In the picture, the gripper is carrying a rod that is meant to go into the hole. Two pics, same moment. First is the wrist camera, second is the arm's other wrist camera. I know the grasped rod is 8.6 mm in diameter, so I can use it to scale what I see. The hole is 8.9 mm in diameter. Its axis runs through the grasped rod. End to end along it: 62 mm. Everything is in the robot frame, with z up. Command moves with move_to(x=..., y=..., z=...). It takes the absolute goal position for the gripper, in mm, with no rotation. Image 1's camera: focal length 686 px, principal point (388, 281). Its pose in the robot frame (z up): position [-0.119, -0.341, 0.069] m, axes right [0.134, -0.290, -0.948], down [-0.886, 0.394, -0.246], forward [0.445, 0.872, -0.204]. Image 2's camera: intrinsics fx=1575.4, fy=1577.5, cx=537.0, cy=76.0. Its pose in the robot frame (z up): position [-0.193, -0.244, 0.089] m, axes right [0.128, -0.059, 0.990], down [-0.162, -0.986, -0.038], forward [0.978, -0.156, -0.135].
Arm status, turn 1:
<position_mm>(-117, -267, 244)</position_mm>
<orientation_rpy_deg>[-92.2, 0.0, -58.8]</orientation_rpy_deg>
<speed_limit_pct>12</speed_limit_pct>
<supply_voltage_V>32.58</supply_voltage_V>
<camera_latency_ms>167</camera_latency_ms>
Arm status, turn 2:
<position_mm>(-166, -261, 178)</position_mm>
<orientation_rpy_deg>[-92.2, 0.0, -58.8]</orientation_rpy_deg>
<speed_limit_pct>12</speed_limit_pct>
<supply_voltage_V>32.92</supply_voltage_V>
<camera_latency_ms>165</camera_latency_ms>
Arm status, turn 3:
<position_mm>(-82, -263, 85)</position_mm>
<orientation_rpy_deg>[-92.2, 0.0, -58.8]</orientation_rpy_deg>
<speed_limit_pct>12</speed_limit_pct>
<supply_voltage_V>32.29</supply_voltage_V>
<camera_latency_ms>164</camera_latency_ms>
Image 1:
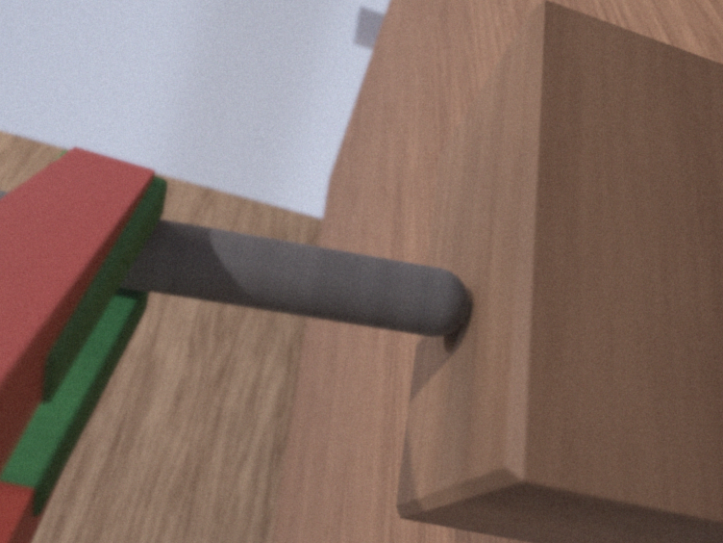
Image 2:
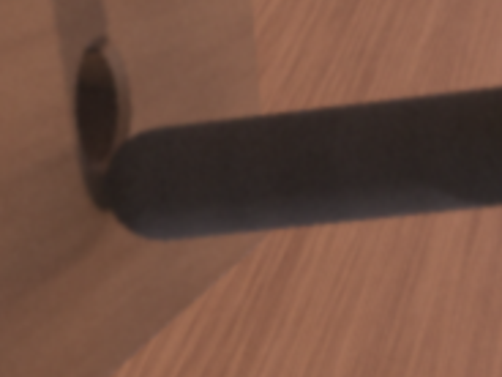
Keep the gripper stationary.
move_to(x=-82, y=-263, z=85)
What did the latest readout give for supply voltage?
32.29 V
